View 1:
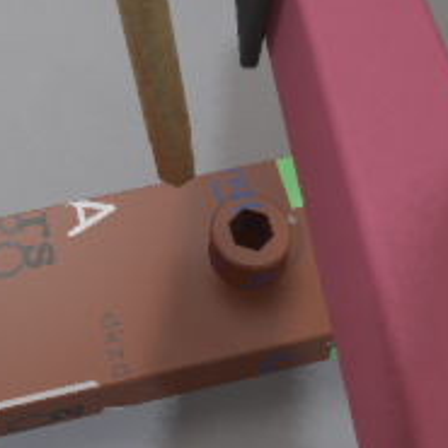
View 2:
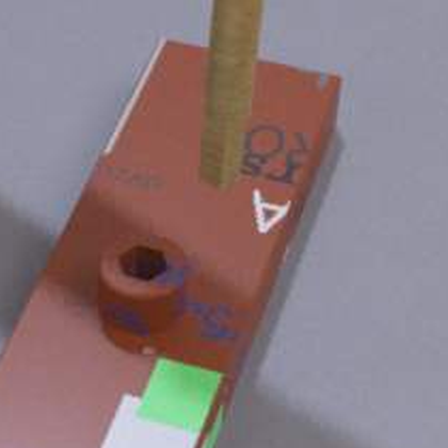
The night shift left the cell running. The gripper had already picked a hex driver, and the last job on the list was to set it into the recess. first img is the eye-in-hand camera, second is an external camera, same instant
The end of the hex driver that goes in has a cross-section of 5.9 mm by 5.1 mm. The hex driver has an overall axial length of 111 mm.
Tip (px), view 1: (177, 169)
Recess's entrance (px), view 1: (251, 229)
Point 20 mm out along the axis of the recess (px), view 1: (261, 158)
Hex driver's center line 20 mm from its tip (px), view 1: (161, 95)
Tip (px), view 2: (218, 176)
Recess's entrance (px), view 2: (143, 263)
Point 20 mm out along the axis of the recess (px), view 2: (147, 144)
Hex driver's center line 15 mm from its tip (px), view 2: (229, 76)
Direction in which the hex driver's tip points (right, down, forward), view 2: [-0.03, 0.79, 0.62]
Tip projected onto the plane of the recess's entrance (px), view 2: (215, 227)
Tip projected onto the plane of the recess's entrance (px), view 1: (175, 200)
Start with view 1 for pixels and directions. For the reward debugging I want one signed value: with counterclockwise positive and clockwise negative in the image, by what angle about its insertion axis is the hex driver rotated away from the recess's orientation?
-12°
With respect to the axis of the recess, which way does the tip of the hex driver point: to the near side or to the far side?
Far side
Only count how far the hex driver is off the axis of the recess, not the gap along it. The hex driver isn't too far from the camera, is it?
Yes, it is.
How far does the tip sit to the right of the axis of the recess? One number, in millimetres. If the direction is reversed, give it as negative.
-11.0
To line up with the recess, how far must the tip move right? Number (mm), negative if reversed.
11.0
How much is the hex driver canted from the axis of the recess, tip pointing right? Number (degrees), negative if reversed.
7
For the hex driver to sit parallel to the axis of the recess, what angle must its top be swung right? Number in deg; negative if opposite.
7
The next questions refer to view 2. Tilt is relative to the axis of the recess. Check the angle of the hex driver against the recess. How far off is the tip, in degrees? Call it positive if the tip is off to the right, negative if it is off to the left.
-2°
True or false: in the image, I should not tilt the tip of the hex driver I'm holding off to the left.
True
